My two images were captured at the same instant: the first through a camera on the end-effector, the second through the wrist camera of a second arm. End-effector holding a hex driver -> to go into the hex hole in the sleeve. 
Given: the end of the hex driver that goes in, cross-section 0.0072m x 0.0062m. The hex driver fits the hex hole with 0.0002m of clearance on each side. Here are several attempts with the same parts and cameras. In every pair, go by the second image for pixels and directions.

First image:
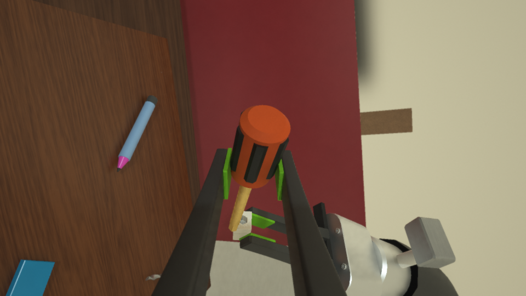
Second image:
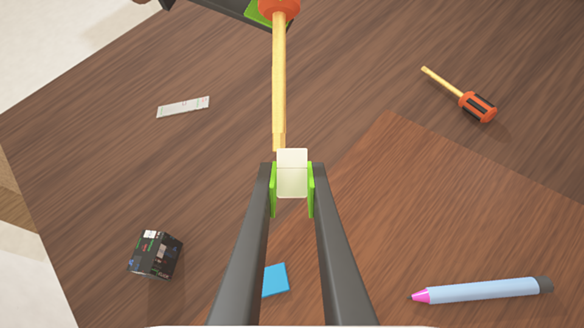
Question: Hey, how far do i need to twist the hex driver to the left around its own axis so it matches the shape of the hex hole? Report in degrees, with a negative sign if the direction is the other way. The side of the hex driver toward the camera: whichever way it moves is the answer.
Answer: -16

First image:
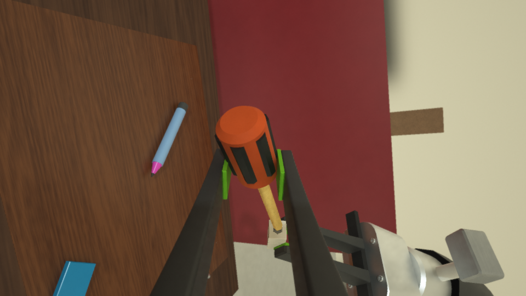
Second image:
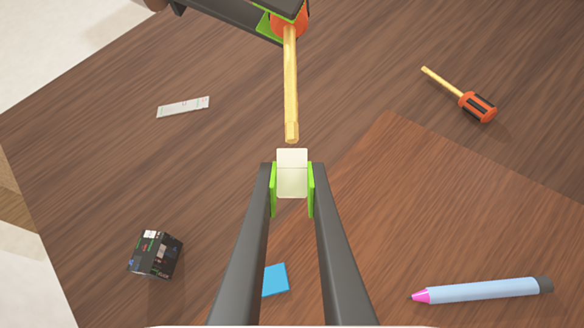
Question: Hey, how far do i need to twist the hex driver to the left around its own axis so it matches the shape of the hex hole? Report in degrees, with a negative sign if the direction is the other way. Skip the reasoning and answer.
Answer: -13

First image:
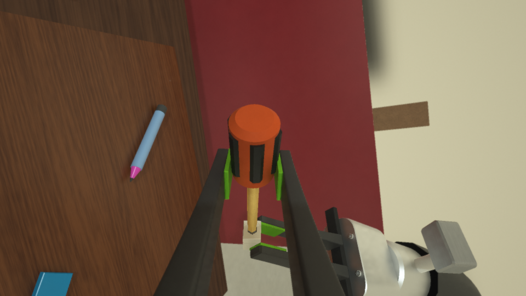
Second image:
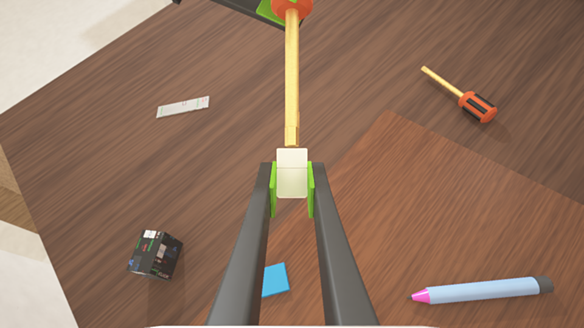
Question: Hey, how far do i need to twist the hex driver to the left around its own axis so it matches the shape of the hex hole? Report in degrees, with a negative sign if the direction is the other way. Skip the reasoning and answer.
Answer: 0

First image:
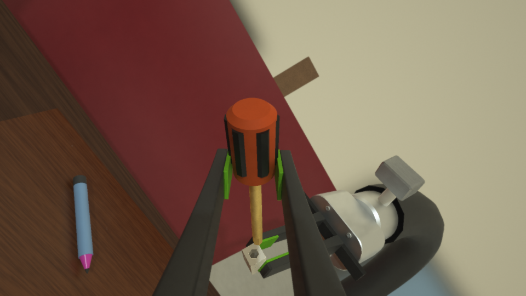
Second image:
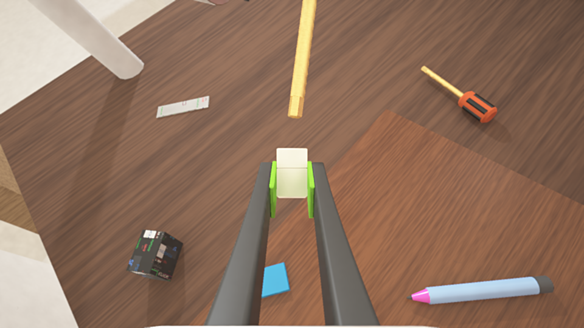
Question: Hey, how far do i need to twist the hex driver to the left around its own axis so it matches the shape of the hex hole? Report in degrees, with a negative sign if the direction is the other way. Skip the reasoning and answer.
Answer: -11

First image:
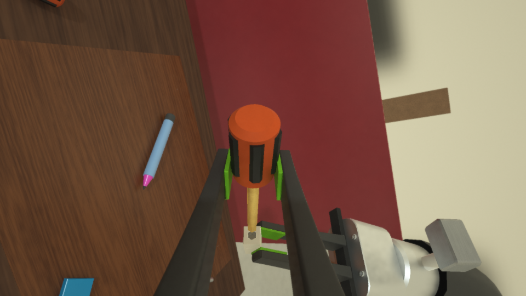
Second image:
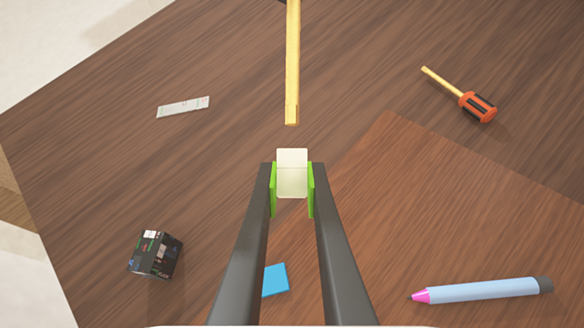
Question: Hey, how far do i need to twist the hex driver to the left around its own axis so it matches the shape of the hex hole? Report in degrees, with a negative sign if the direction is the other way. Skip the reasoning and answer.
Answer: -1
